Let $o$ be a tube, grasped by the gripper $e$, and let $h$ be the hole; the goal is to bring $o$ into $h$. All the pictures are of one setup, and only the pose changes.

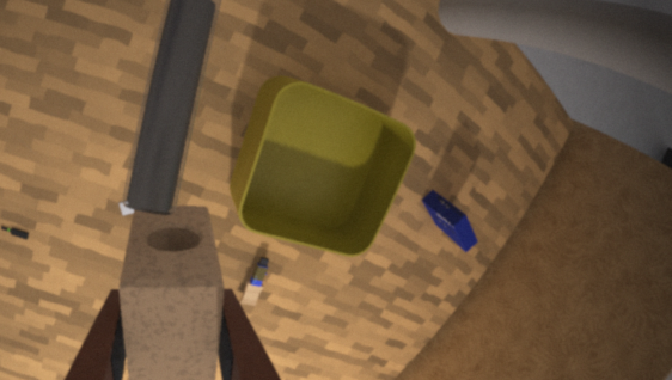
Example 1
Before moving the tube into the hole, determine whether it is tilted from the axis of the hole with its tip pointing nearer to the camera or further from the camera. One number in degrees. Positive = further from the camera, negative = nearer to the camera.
-16

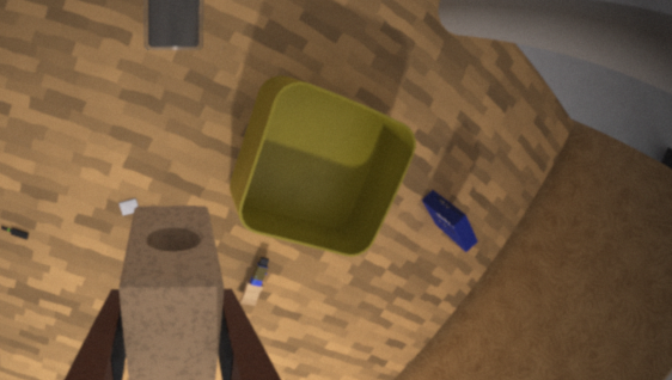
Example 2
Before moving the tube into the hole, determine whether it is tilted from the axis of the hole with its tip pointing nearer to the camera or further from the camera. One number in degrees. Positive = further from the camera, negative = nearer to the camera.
0

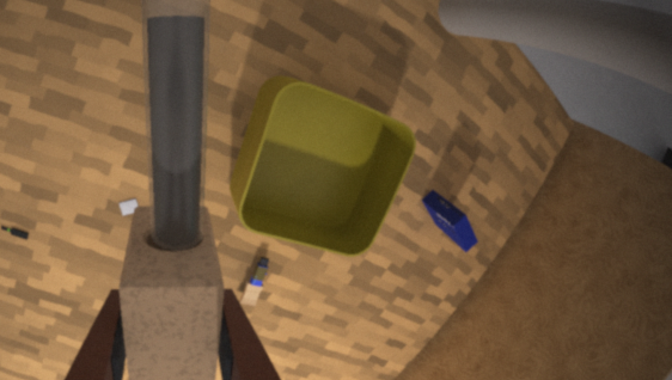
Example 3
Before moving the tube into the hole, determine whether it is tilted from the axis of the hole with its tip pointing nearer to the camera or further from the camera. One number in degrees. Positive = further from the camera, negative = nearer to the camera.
9

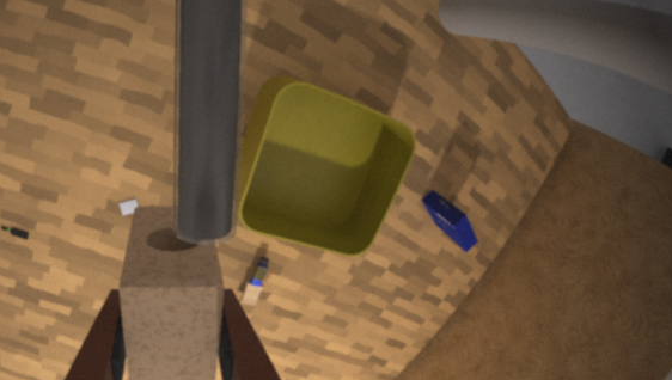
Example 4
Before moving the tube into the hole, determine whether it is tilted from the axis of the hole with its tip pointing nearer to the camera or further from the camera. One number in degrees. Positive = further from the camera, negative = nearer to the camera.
-5

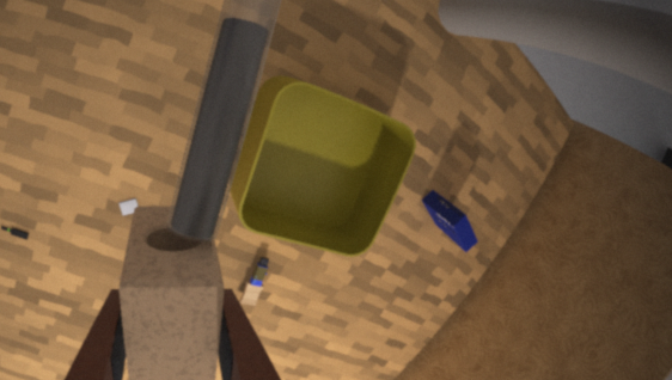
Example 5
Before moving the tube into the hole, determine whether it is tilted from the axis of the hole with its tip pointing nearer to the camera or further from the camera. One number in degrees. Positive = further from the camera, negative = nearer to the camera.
-10

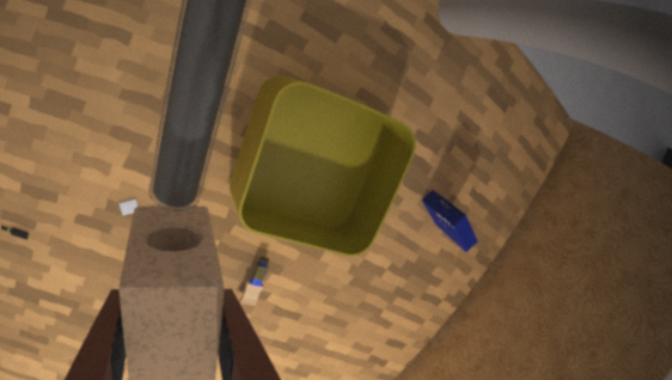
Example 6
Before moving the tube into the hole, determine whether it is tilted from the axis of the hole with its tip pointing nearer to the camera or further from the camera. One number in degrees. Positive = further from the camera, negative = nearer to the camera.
14

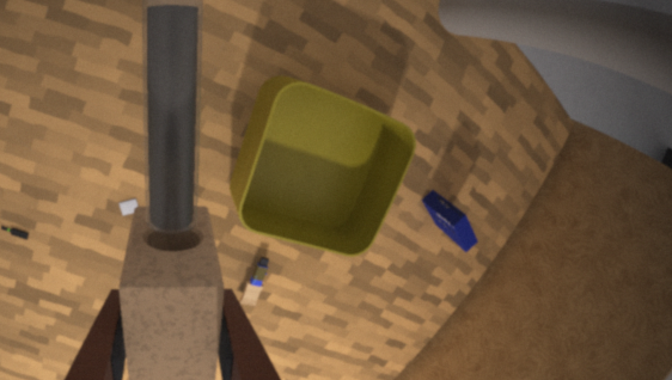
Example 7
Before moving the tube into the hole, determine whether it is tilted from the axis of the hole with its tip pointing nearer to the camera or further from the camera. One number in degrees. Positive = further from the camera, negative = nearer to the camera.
0

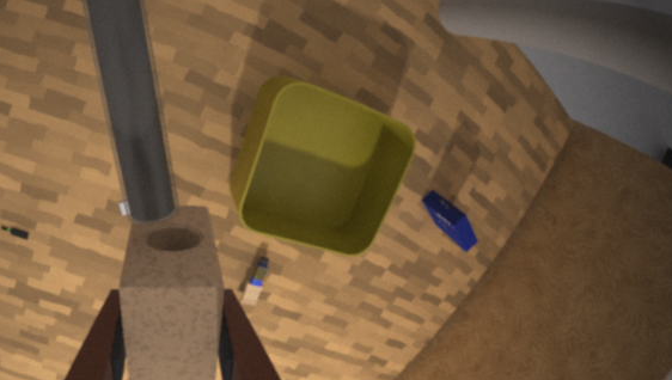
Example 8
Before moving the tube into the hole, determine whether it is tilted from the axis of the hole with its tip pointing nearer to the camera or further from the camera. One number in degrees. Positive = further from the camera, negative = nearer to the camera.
-1
